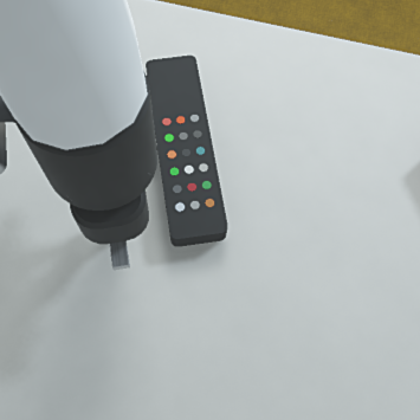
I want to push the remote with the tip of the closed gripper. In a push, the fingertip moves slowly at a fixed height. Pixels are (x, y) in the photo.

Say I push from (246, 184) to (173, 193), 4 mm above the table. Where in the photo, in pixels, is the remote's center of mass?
(184, 145)

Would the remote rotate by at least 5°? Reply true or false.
true
